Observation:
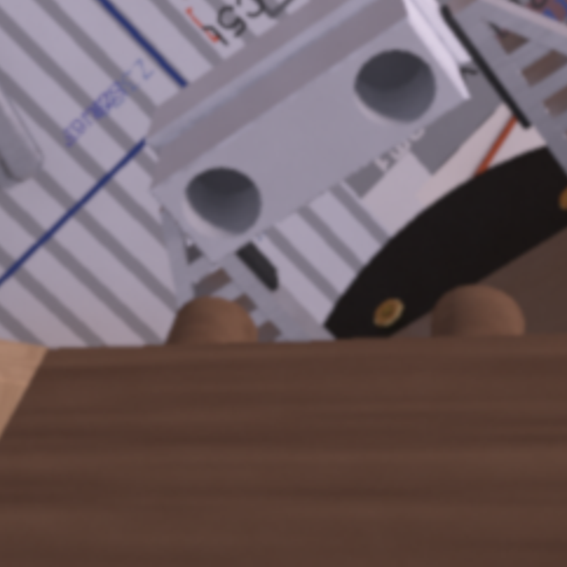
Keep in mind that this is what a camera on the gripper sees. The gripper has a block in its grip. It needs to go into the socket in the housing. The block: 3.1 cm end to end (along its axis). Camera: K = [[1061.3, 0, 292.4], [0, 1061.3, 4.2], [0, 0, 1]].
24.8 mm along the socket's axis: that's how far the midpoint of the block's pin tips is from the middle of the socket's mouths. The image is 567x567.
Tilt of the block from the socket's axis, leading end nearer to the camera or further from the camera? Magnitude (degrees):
6 degrees nearer
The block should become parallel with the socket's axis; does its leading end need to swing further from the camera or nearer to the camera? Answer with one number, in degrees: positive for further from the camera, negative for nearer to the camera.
6
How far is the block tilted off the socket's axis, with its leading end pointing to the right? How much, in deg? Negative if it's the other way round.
10
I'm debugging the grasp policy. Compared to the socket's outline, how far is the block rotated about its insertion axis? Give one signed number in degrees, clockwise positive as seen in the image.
26°
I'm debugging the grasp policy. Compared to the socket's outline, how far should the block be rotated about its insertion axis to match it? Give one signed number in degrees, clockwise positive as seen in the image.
-26°
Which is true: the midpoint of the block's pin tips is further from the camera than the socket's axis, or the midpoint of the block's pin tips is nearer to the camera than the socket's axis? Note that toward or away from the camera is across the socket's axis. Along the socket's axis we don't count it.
further
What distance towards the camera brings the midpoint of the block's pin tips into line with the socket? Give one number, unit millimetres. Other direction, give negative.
5.0
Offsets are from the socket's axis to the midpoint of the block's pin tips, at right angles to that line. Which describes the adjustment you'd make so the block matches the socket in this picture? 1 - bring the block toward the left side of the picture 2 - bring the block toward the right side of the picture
1
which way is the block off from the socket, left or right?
right
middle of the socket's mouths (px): (307, 146)
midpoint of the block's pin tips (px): (343, 321)
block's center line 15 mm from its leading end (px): (317, 460)
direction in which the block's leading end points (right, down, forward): [0.17, -0.40, 0.90]
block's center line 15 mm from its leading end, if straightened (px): (353, 443)
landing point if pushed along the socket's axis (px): (333, 188)
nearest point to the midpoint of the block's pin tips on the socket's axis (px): (310, 271)
